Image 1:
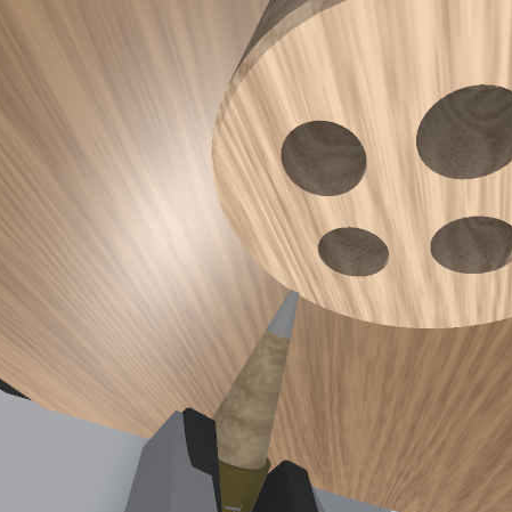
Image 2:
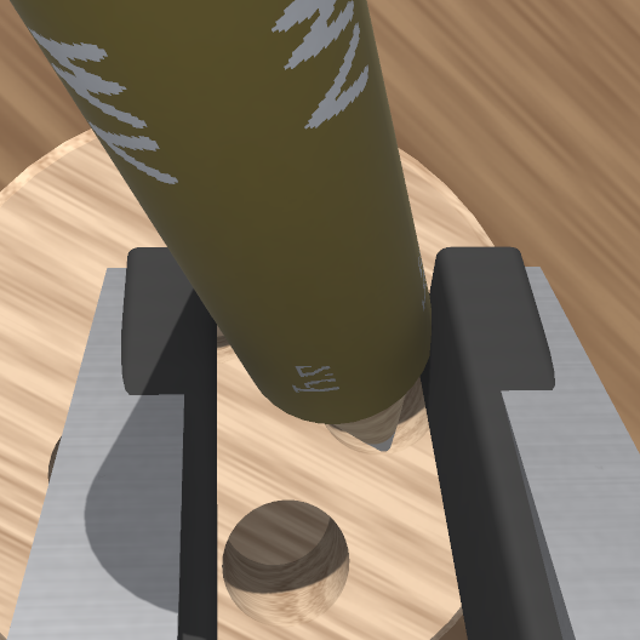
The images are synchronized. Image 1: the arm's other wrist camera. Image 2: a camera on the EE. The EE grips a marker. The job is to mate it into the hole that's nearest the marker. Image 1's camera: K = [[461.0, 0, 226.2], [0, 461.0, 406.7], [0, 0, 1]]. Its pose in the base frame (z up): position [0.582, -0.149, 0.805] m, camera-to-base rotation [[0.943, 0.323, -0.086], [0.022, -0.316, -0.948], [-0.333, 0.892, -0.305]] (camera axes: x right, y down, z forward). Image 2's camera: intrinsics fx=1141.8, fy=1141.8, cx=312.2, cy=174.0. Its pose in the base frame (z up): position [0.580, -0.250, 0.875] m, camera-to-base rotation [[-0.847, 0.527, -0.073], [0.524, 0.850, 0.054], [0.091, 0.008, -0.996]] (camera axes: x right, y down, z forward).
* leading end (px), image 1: (294, 291)
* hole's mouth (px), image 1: (322, 161)
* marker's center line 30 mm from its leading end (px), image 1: (234, 446)
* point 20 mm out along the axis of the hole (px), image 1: (291, 247)
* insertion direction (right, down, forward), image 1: [0.33, -0.89, 0.31]
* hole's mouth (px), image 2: (379, 392)
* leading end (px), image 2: (383, 444)
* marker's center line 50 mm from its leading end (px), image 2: (291, 218)
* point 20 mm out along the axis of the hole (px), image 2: (407, 428)
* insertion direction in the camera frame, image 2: [-0.09, -0.01, 1.00]
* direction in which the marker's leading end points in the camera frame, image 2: [0.17, 0.49, 0.85]
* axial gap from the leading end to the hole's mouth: 27 mm
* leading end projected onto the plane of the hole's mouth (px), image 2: (351, 392)
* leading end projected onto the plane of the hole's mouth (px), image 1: (336, 174)
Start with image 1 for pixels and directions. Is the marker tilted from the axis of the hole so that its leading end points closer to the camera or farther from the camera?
closer
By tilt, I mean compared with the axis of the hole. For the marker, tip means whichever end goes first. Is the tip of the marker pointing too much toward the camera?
Yes
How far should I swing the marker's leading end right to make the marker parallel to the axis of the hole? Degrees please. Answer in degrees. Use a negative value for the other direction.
-1.2
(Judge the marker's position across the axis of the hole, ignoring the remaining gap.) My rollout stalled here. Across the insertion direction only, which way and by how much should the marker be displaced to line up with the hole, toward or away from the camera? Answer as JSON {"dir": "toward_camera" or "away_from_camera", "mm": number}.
{"dir": "toward_camera", "mm": 2}
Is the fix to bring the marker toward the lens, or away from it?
Toward the lens, 2 mm.
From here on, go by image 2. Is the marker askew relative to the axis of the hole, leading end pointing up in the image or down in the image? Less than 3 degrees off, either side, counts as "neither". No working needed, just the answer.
down
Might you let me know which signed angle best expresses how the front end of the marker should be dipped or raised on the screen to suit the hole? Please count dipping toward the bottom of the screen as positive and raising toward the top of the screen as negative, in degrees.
-30.0°
